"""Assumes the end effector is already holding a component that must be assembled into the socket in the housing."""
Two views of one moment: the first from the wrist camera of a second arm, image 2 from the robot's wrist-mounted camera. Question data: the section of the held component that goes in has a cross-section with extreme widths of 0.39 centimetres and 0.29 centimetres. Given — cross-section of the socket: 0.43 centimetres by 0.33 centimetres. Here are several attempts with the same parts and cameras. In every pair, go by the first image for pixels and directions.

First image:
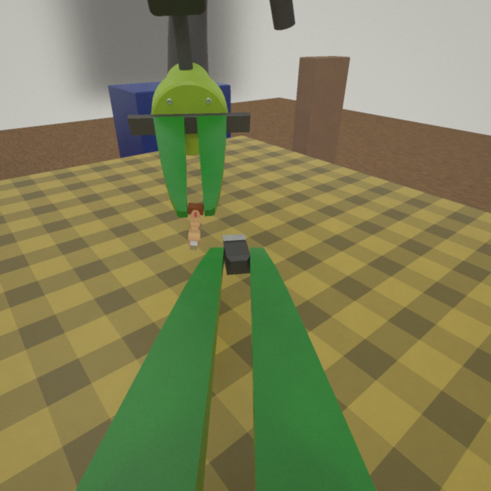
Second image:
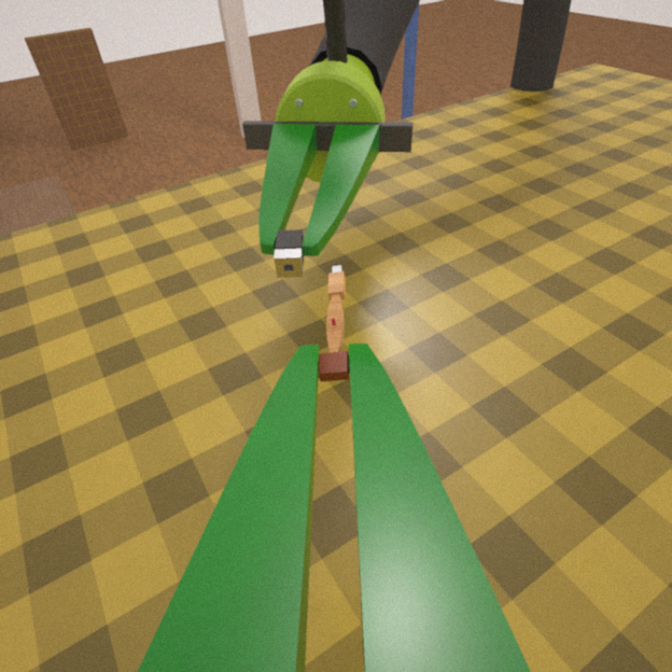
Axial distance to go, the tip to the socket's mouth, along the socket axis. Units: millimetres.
0.3 mm

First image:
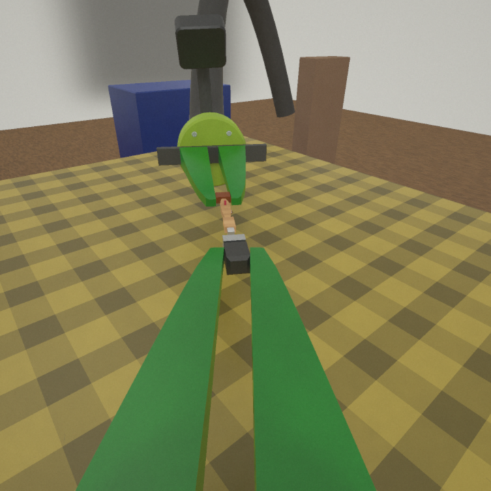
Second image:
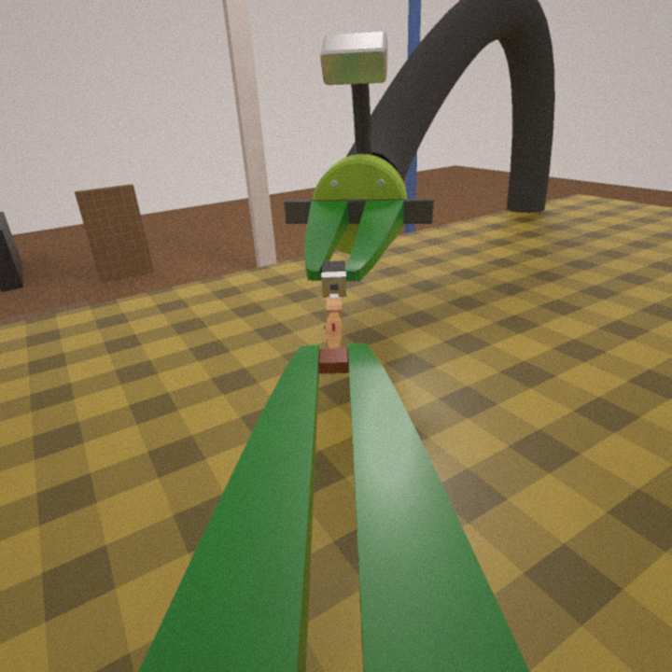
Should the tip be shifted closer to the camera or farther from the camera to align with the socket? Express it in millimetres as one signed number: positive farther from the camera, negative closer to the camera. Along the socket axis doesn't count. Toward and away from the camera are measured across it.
0.0
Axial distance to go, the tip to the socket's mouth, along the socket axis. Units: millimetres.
11.4 mm

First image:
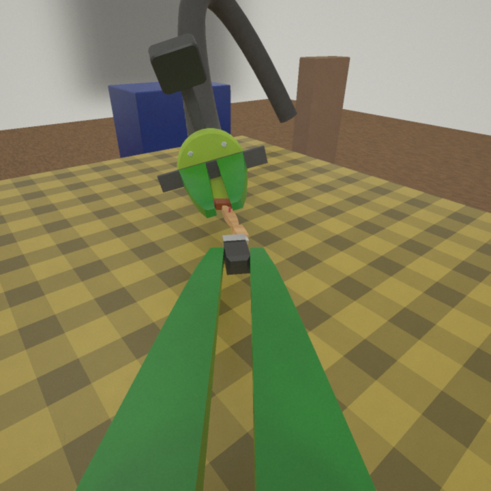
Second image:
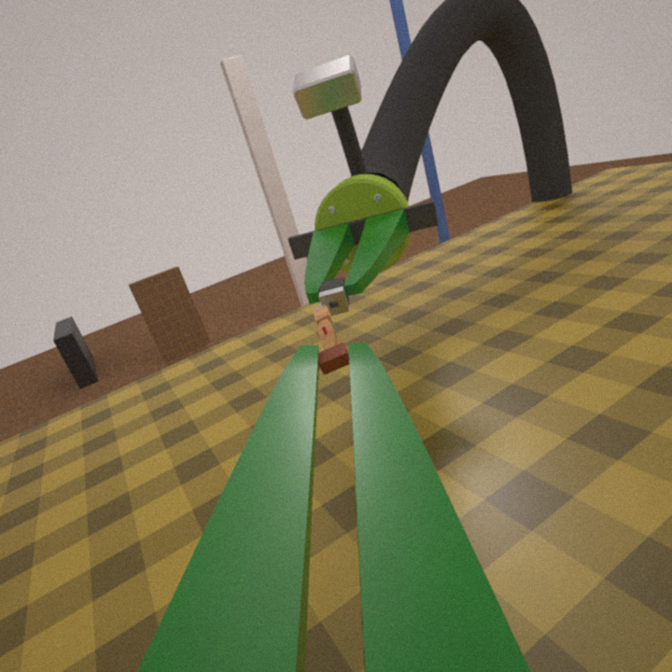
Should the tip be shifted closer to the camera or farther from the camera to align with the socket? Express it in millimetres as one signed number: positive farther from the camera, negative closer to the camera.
-1.6
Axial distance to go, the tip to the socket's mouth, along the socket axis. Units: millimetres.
0.4 mm

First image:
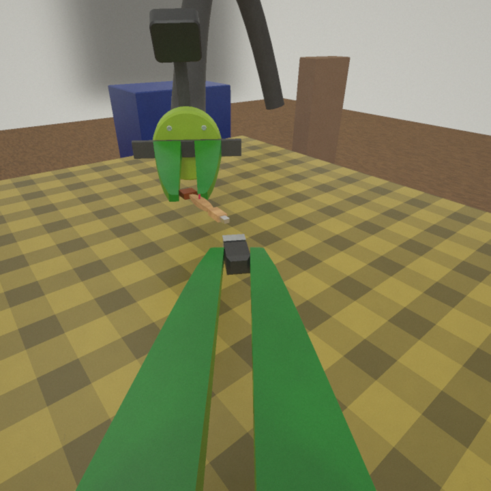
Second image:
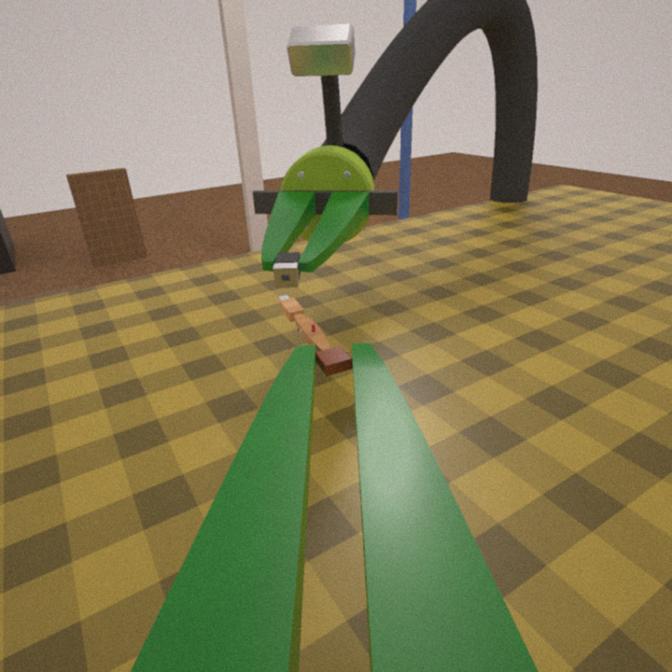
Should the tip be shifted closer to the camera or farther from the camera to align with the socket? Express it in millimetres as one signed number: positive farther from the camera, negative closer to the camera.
+1.3
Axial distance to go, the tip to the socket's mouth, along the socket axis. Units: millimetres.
26.2 mm

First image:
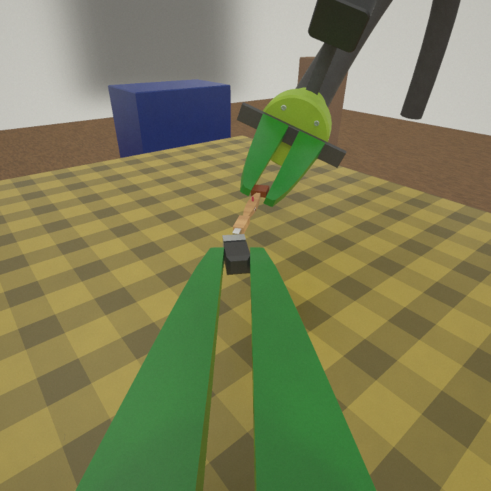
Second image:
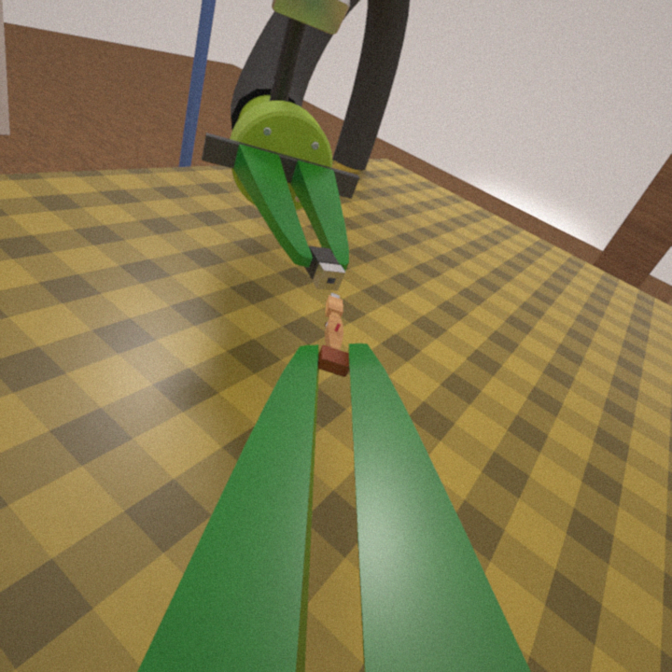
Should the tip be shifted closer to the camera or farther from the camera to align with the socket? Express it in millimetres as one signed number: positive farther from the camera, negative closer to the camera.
-1.7
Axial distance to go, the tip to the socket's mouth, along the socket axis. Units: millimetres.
11.6 mm

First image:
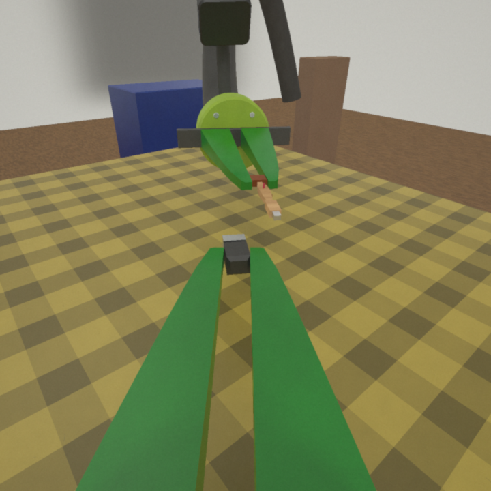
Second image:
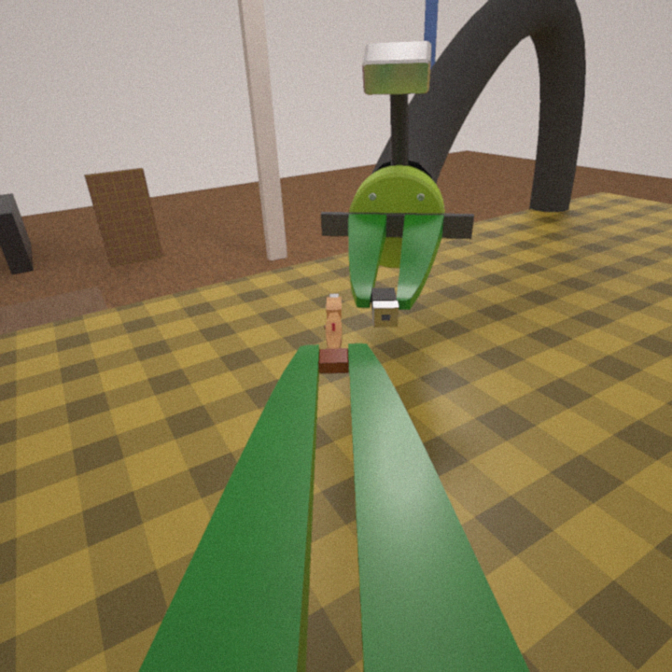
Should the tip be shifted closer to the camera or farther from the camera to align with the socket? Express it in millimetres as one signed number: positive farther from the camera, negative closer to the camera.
+4.1
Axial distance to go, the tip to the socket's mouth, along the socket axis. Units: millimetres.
2.1 mm
